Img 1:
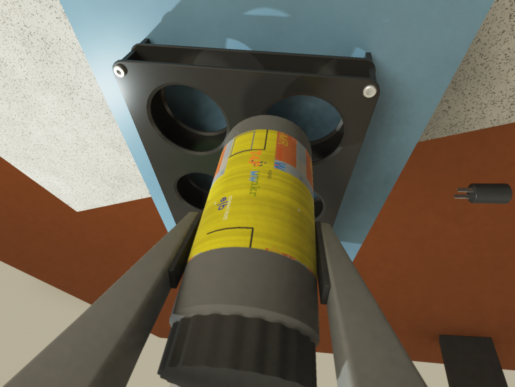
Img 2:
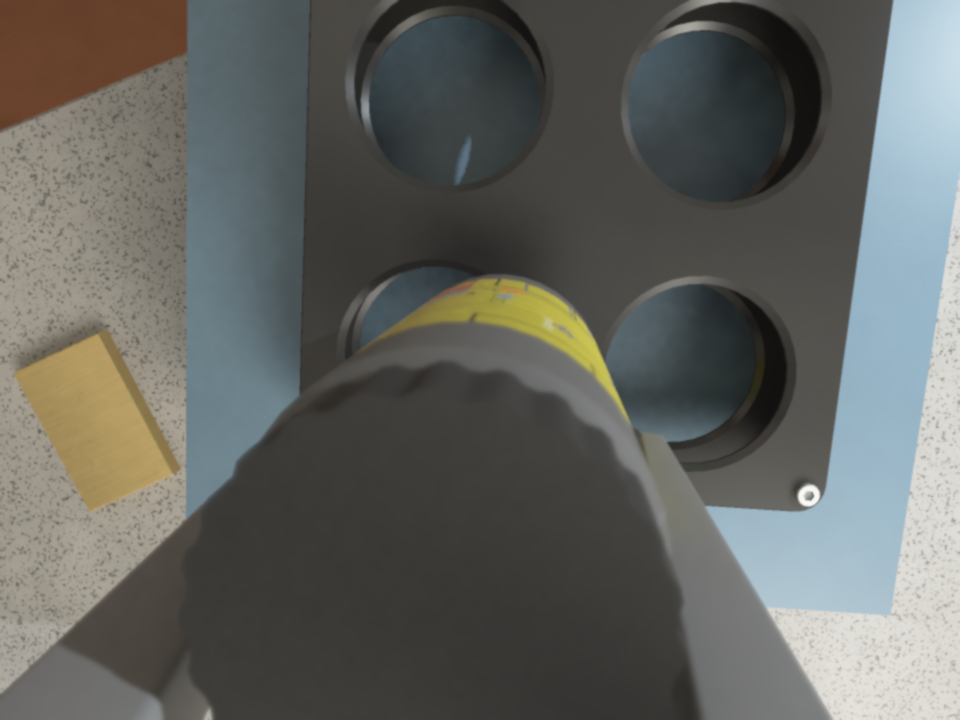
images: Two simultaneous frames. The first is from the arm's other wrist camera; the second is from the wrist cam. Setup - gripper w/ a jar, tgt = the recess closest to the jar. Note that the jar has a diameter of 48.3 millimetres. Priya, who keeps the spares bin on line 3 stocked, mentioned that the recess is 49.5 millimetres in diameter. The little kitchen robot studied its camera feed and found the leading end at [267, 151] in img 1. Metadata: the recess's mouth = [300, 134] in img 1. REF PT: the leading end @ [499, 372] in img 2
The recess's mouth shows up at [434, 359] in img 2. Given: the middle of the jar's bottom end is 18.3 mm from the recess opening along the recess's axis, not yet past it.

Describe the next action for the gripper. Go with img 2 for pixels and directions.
Tilt the jar's rear end 4° to the right and 3° toward the top of the picture, pivoting on its leading end. Move the jar 17.2 mm to the left and 0.7 mm toward the top of the picture. Then push it straight in.
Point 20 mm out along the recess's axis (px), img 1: [298, 156]
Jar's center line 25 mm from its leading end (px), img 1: [263, 182]
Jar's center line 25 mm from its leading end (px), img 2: [492, 398]
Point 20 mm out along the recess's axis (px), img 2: [428, 370]
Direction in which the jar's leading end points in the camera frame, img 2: [0.09, -0.19, 0.98]
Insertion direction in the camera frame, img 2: [0.02, -0.14, 0.99]
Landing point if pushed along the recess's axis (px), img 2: [498, 361]
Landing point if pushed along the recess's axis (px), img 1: [272, 131]
